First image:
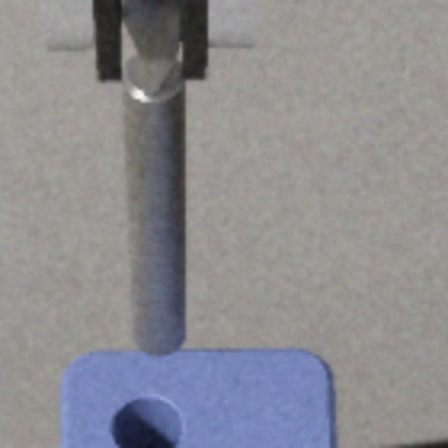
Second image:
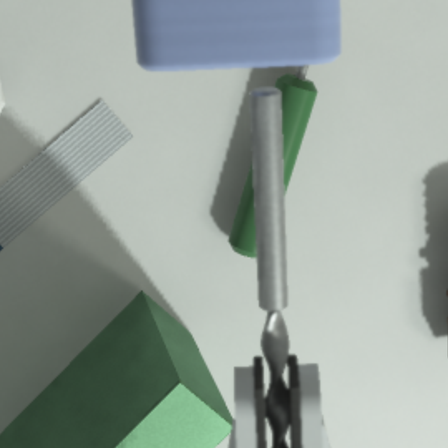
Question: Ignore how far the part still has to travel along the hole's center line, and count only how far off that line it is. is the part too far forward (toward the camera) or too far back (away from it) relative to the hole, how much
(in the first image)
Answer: too far back, 3 mm
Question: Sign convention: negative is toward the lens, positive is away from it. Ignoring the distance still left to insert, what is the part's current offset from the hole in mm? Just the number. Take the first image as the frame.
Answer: 3
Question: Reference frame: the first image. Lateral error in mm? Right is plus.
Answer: 1 mm
